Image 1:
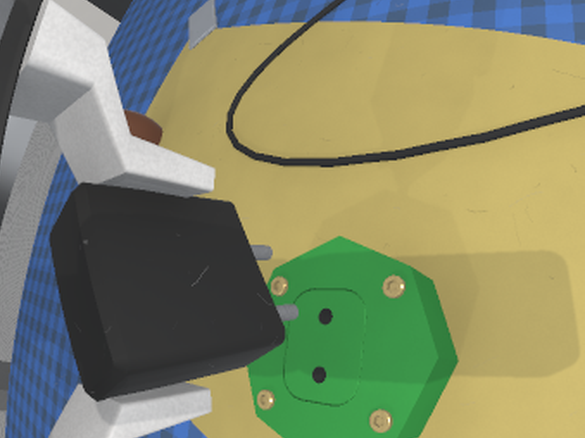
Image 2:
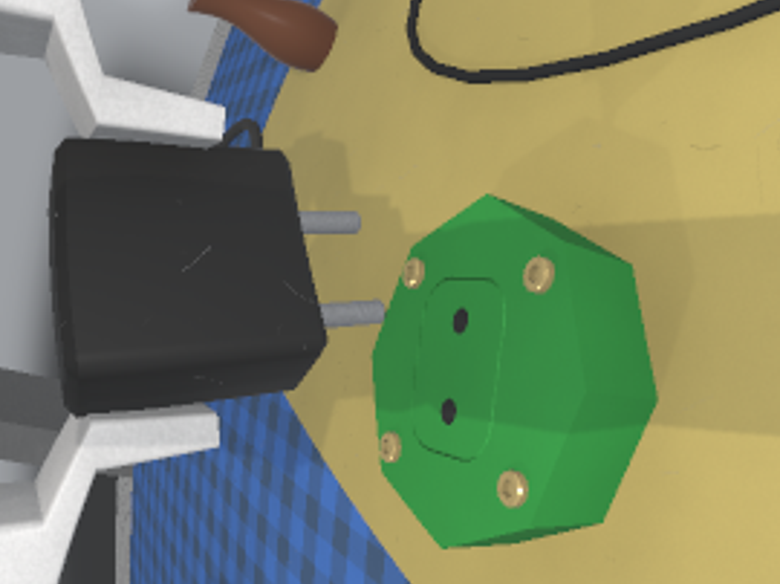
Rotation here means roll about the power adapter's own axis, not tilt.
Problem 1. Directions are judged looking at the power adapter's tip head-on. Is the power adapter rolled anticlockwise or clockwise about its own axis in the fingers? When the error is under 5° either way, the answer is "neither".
Clockwise
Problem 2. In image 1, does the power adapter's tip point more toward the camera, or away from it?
Away
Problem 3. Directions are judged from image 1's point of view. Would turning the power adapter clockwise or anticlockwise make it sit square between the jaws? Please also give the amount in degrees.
Clockwise, 29°
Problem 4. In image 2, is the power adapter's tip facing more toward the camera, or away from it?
Away
